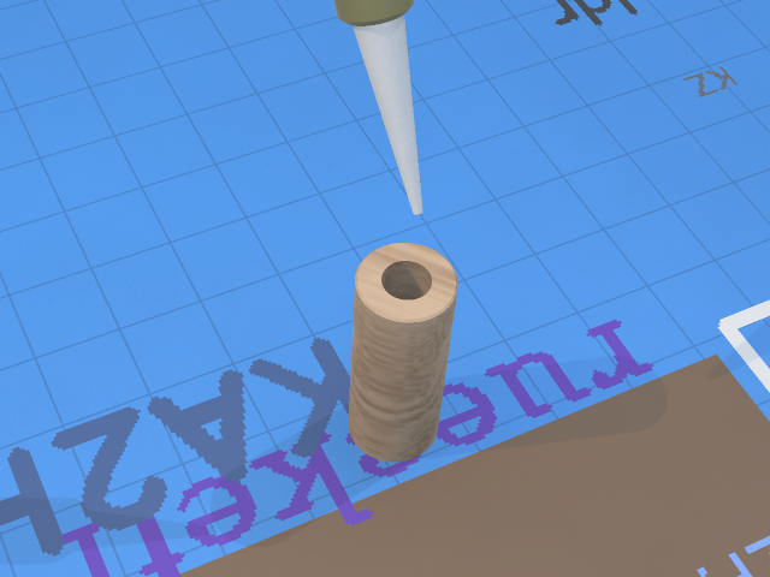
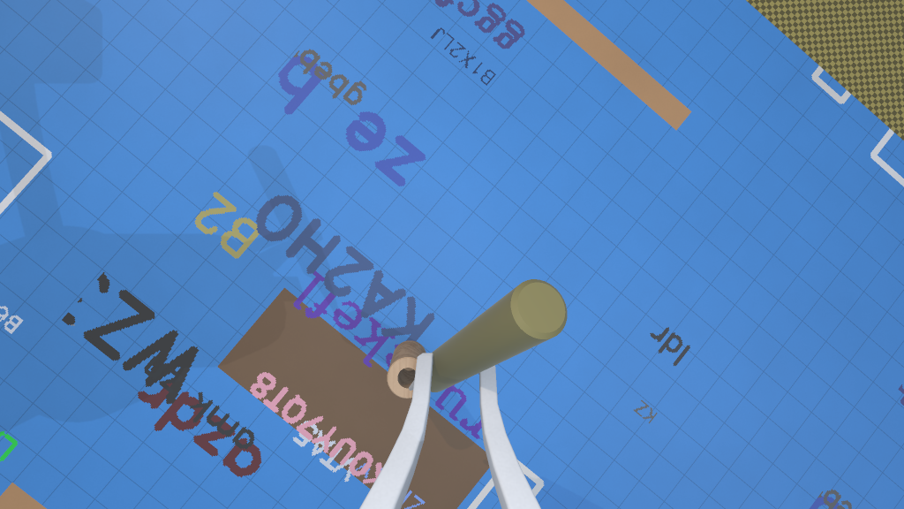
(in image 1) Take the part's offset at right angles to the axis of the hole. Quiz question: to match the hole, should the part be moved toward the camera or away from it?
Toward it
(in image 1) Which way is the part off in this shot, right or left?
It's off to the right.
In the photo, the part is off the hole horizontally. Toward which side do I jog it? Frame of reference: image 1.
The left side
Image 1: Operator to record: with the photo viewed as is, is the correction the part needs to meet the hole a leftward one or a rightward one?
Leftward
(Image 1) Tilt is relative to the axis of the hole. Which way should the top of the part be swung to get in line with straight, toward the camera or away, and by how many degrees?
Toward the camera, 21°
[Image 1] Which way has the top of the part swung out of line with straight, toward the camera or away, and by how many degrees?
Away from the camera, 21°
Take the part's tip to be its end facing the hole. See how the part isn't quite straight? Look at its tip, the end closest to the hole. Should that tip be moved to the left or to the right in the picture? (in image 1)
Left
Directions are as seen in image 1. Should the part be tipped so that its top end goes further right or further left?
right
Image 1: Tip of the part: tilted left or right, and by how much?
Right by 15°
